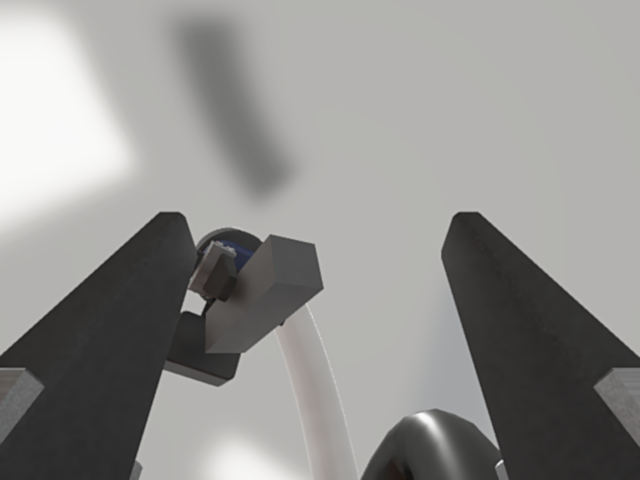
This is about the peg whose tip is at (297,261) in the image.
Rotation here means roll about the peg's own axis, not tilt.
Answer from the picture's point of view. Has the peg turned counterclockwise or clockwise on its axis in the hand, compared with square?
Counterclockwise

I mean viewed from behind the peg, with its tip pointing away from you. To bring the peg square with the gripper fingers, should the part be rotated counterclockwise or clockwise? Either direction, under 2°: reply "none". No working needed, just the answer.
Counterclockwise

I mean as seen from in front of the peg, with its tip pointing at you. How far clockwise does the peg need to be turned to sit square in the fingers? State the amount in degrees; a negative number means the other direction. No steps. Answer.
18
